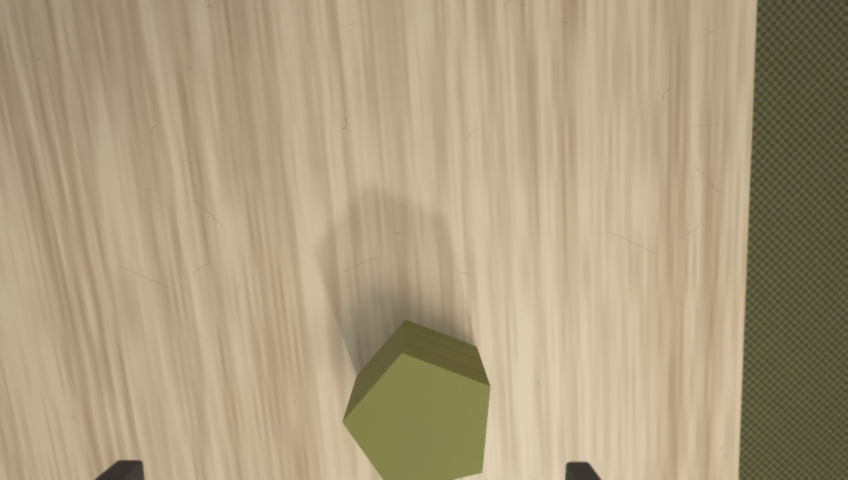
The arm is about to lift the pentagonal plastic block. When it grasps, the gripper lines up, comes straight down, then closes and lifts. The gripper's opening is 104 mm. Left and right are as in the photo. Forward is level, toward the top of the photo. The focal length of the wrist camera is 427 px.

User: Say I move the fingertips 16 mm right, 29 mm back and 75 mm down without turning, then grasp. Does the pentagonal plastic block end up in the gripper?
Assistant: Yes
